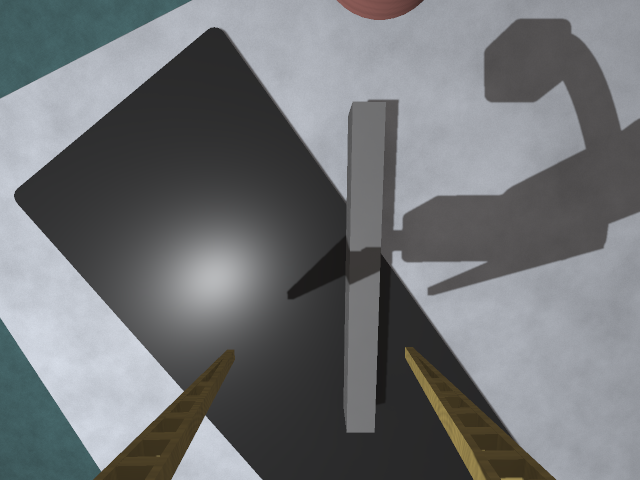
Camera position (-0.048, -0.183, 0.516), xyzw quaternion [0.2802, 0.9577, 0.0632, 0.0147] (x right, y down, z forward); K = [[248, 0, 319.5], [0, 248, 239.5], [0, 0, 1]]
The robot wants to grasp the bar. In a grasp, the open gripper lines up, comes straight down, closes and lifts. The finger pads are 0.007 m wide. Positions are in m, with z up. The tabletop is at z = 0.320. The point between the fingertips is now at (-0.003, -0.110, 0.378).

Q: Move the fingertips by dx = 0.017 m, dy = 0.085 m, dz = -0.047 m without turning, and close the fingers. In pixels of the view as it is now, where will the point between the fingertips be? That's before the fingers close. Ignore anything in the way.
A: (356, 410)

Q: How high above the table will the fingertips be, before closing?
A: 0.011 m

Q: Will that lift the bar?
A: Yes.
